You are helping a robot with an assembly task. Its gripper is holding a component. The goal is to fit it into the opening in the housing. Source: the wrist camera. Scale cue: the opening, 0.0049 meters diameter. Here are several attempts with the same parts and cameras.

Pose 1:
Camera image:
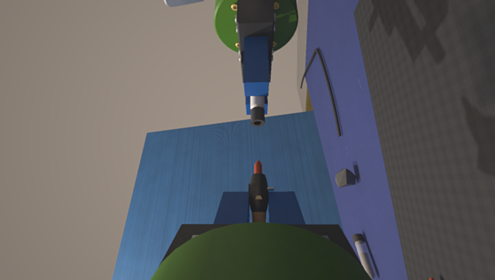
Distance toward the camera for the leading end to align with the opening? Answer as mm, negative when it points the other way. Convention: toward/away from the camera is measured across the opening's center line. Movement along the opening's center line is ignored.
0.0

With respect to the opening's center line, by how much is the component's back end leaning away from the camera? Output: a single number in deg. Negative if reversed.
0
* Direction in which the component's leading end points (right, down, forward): [0.01, -0.91, 0.42]

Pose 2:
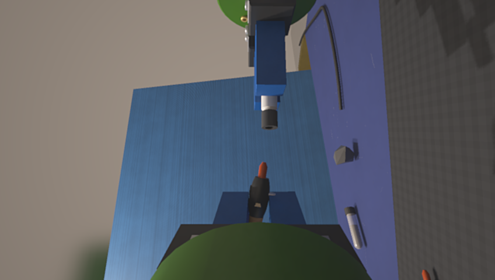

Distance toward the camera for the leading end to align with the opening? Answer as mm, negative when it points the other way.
-0.4

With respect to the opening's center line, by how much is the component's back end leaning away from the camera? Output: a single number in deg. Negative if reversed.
11
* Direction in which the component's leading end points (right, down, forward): [0.15, -0.99, 0.02]

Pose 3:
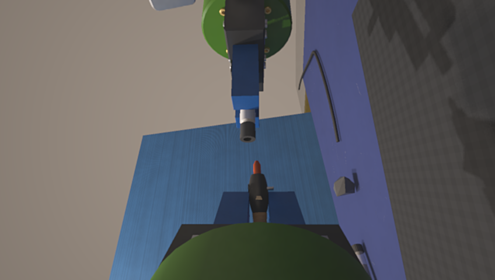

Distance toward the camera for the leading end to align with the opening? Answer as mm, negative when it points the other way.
6.1

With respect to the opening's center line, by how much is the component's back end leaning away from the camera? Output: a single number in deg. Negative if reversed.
1
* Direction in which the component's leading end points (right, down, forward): [-0.04, -0.92, 0.40]

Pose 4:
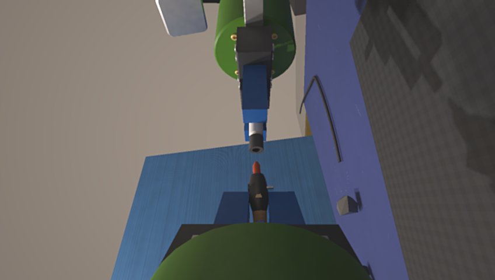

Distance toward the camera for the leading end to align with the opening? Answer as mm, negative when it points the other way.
-1.6

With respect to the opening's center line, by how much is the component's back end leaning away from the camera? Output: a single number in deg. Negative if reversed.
1
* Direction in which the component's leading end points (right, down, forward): [-0.04, -0.87, 0.50]
